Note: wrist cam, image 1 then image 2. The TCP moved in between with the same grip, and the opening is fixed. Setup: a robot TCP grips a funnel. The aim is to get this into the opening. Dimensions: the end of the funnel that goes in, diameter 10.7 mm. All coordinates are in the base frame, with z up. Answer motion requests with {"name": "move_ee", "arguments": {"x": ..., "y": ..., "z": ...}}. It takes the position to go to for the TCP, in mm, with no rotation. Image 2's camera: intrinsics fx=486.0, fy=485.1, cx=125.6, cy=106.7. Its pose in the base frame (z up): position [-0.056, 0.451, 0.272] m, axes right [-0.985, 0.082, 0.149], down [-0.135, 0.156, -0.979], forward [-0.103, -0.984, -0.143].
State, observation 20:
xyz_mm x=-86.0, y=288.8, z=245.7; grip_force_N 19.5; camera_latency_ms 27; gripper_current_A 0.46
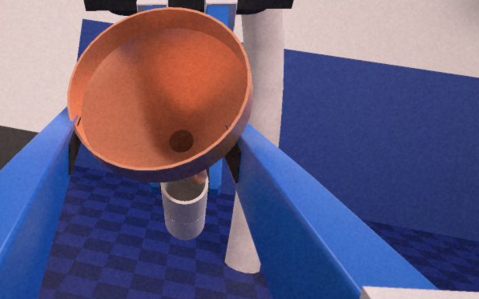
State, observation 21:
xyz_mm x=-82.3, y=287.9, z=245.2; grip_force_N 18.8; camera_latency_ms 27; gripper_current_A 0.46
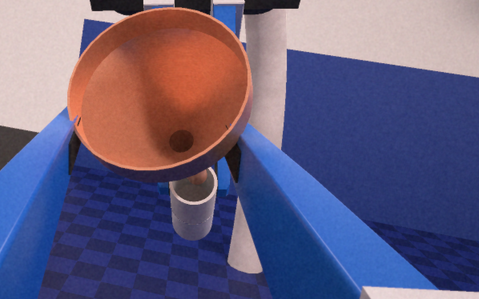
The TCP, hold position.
{"name": "move_ee", "arguments": {"x": -82.3, "y": 287.9, "z": 245.2}}
